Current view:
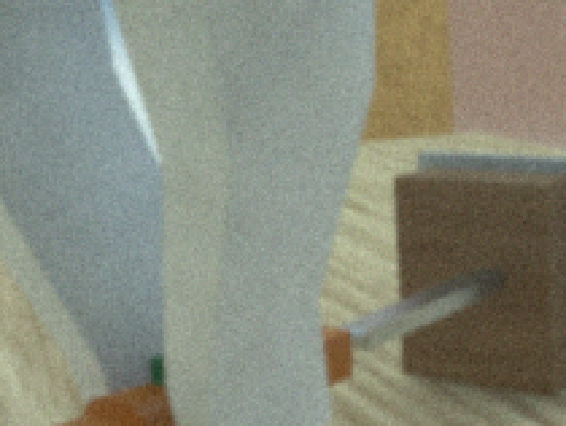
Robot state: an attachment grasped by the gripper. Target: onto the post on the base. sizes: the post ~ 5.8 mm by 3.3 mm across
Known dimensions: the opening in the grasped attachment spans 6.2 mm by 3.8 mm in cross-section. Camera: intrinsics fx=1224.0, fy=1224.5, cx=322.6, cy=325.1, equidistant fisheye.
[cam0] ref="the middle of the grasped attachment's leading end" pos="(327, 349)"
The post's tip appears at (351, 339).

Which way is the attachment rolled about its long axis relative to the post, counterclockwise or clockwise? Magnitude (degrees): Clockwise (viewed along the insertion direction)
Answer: 0°
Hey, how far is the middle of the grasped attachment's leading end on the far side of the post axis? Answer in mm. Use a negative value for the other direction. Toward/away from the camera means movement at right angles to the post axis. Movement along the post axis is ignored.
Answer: -2.5
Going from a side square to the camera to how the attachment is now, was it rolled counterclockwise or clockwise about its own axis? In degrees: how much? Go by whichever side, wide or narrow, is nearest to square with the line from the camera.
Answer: 26° clockwise
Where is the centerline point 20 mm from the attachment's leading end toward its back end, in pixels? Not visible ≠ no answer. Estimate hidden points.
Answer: (242, 386)
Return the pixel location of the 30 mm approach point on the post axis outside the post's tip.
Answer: (227, 394)
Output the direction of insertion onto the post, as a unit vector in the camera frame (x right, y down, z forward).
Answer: [0.60, -0.25, 0.76]
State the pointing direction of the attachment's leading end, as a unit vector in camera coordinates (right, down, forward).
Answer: [0.60, -0.25, 0.76]
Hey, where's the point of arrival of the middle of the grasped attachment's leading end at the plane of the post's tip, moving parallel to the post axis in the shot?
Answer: (361, 334)
